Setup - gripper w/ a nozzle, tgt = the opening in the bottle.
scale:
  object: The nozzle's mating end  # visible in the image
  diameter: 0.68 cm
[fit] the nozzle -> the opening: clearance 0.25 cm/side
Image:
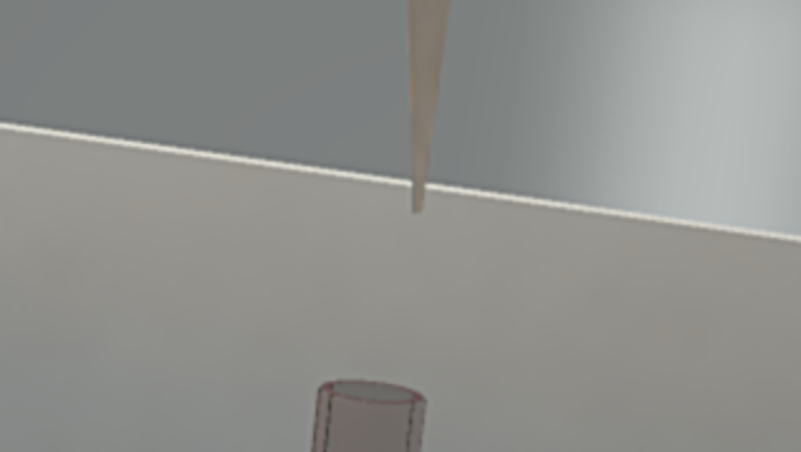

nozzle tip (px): [417, 213]
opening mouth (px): [372, 391]
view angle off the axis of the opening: 78°
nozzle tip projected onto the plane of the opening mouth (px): [395, 399]
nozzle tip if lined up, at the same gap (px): [393, 207]
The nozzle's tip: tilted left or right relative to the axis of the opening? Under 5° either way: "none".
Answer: none
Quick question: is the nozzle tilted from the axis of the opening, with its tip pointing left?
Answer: no
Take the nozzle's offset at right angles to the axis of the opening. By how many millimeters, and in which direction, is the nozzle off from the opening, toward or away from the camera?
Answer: 4 mm toward the camera
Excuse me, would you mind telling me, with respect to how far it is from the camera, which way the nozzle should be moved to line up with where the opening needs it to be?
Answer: Farther from the camera
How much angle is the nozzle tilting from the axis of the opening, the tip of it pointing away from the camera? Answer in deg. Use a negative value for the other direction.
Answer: -2
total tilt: 4°
